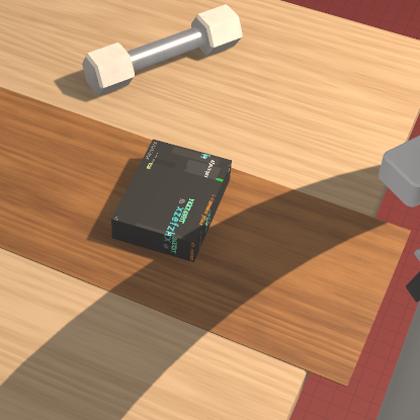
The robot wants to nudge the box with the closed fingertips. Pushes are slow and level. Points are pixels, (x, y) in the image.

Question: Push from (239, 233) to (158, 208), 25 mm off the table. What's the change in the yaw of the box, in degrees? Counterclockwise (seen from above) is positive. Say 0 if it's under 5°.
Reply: -32

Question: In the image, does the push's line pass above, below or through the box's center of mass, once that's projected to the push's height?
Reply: Below it

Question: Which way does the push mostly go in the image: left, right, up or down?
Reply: left
